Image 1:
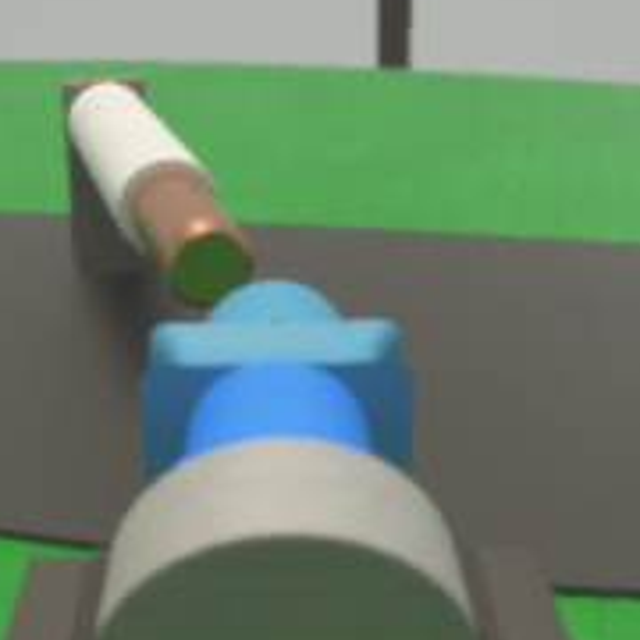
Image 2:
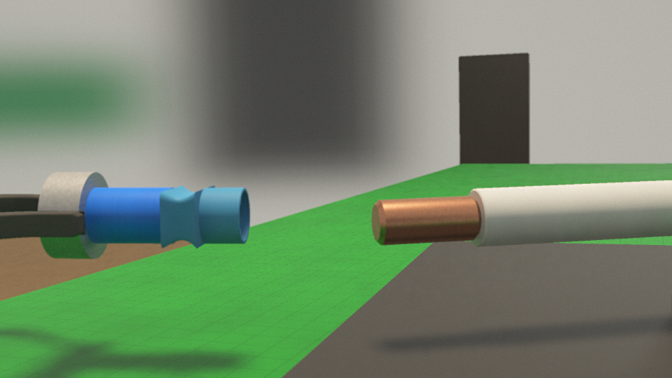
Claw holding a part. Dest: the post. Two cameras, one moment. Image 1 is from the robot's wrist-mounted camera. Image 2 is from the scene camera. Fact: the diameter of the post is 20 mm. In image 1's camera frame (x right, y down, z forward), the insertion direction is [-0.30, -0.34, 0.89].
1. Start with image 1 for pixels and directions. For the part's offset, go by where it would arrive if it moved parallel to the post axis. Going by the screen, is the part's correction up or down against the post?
The correction is down on the screen.
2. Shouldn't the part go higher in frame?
No
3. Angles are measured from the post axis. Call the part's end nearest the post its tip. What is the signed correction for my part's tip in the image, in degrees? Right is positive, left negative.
-16°
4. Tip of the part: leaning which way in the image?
Right
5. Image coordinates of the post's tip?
[210, 267]
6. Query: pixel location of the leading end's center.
[274, 350]
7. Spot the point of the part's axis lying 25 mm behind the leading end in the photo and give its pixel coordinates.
[277, 421]
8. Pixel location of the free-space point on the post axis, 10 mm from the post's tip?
[221, 283]
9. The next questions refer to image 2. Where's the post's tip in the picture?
[375, 222]
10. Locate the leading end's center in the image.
[244, 215]
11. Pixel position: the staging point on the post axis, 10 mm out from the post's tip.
[353, 224]
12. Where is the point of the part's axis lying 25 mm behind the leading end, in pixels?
[187, 215]
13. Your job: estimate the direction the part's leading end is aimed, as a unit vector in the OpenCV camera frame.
[1.00, 0.00, -0.09]
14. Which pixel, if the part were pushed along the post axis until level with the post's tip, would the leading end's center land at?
[374, 209]
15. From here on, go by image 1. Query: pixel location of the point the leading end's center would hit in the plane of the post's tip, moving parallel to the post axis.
[197, 243]
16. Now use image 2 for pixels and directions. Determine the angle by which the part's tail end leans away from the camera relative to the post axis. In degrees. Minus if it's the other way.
16
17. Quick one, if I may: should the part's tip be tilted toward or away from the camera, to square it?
Away
